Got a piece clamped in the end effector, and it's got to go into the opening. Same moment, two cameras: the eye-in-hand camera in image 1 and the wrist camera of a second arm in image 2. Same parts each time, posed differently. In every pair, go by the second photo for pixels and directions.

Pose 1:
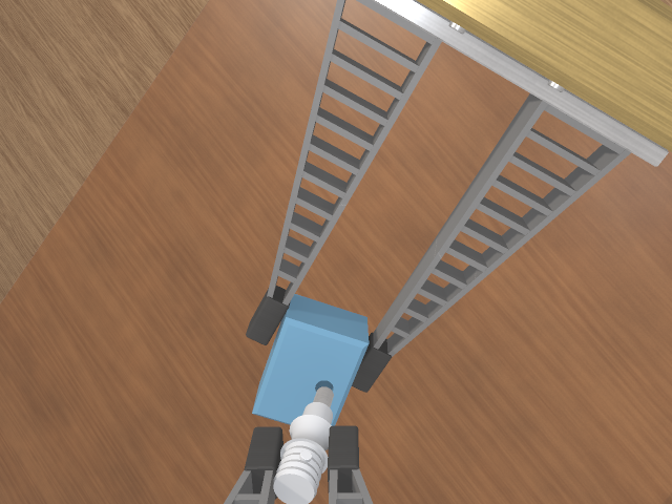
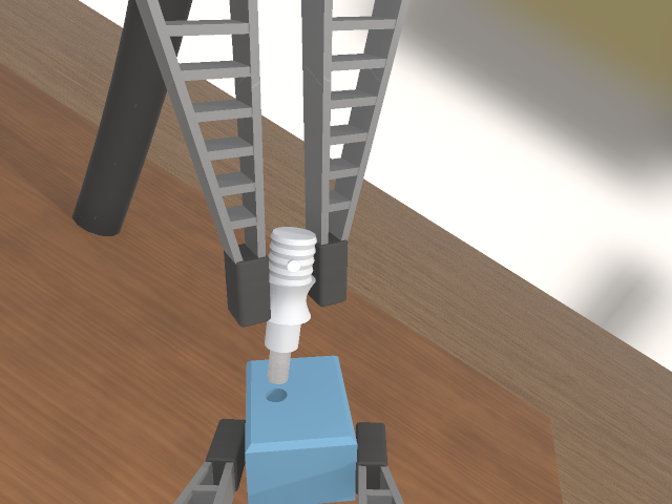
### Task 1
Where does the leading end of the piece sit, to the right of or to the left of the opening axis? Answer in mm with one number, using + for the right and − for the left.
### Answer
0.5
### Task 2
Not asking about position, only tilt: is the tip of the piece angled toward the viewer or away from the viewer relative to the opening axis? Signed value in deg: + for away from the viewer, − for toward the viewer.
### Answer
-6
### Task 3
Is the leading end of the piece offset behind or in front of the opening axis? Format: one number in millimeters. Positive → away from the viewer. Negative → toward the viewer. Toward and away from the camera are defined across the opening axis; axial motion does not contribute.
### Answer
-3.4
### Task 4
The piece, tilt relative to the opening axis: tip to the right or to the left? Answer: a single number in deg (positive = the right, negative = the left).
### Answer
-8
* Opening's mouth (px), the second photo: (276, 395)

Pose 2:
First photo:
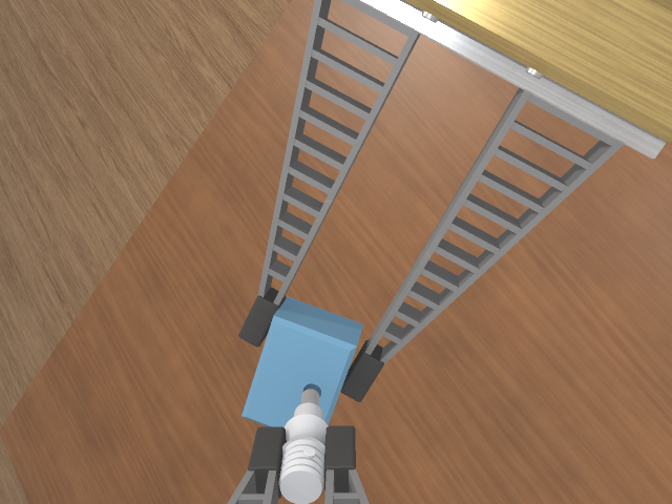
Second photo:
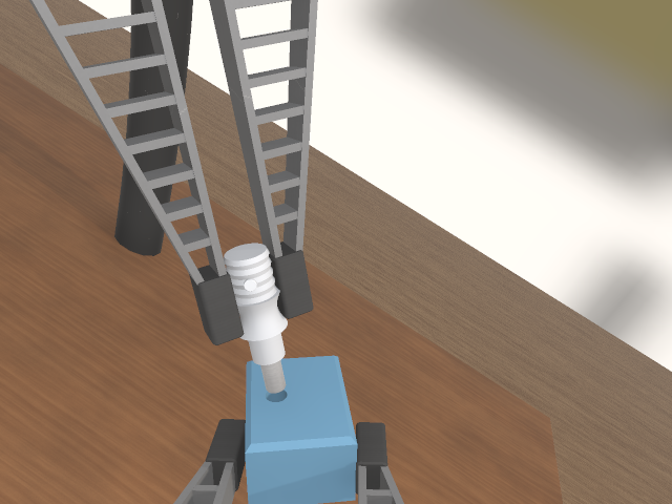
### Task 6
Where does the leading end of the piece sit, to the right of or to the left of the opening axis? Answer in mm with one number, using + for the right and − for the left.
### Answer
0.0
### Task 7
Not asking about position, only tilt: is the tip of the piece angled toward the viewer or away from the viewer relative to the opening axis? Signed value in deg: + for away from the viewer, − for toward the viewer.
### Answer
-3
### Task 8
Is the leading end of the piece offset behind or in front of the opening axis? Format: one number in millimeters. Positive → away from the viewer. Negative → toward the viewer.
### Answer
-0.1
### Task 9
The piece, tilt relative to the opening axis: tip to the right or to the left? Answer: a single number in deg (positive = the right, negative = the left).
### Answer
9
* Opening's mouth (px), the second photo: (276, 395)

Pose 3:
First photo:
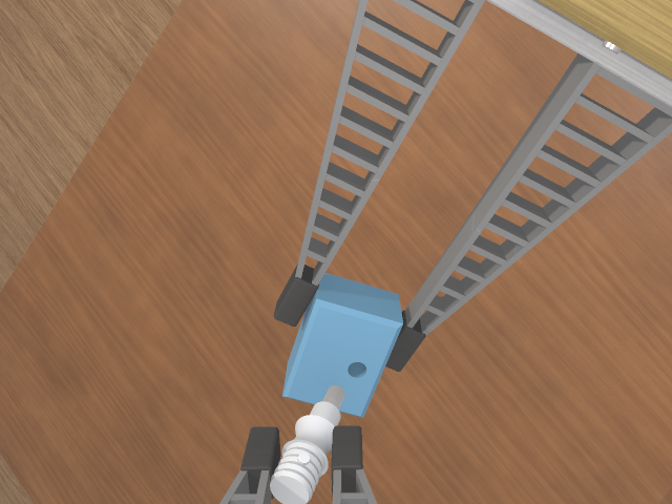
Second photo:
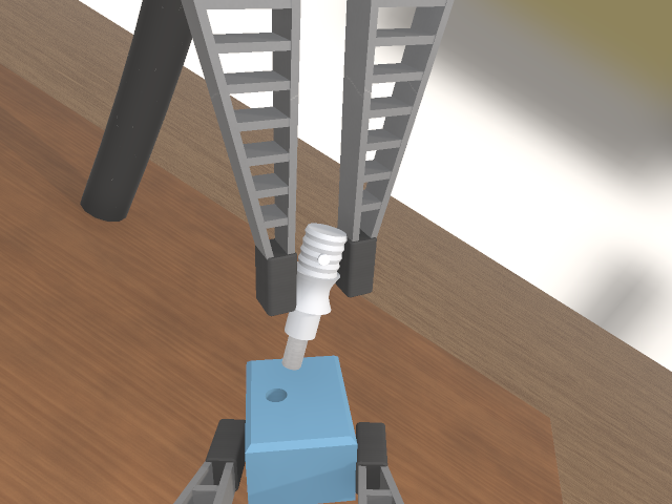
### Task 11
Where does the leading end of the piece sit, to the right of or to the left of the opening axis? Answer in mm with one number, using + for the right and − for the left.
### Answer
5.0
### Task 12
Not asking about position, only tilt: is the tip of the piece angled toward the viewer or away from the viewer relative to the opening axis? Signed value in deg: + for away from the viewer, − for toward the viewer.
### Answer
-7
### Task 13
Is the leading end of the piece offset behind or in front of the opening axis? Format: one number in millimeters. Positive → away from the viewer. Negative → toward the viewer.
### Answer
7.5
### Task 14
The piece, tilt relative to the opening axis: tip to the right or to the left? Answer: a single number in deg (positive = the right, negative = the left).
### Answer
-15
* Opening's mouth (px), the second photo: (276, 395)
